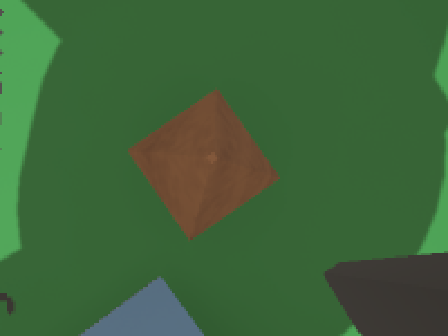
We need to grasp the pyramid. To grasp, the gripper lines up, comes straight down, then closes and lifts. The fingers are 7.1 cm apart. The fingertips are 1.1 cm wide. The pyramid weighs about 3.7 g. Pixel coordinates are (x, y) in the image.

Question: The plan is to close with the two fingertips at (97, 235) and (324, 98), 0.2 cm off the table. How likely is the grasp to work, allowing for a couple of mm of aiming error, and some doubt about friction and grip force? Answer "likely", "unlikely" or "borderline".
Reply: borderline
